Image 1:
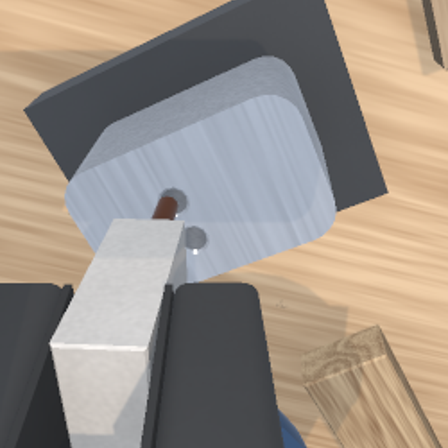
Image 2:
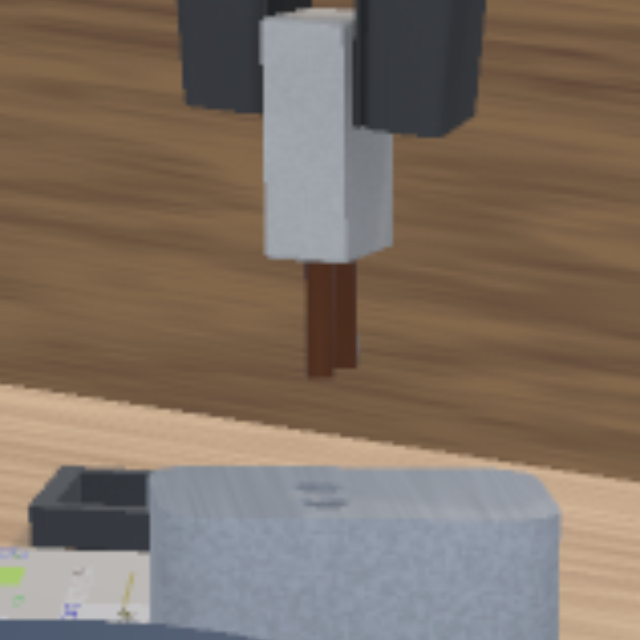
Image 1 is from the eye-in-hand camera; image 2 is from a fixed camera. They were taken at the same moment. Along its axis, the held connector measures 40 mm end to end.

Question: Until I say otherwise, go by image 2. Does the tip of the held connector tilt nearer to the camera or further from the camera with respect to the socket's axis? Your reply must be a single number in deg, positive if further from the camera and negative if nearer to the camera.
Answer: -1
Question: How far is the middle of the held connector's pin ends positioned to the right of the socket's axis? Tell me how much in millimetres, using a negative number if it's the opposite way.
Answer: 1.2
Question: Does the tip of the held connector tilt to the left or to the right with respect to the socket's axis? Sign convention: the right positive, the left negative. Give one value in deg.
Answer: 1
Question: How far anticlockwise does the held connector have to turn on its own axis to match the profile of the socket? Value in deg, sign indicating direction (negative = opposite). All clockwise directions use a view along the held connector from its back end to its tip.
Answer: 24
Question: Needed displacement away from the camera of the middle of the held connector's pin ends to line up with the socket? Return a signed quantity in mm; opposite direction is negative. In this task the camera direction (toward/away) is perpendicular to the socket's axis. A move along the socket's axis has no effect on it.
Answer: -5.3
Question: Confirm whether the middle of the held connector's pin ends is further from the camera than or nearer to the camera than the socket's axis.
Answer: further
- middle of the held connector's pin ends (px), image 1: [169, 229]
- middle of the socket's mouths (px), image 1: [183, 221]
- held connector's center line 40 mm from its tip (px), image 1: [108, 415]
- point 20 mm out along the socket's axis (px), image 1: [169, 282]
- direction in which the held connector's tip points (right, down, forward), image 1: [0.06, -0.53, 0.84]
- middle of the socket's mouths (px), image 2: [321, 494]
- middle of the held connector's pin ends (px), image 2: [332, 371]
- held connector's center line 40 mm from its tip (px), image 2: [327, 15]
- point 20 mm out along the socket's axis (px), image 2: [321, 320]
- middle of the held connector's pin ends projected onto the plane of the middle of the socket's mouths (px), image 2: [332, 485]
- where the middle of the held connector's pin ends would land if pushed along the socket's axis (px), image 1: [179, 193]
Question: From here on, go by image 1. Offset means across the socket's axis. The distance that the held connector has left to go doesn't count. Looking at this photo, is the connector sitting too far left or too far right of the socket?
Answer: It's sitting too far left.
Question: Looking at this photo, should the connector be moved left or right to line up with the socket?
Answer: It should be moved right.
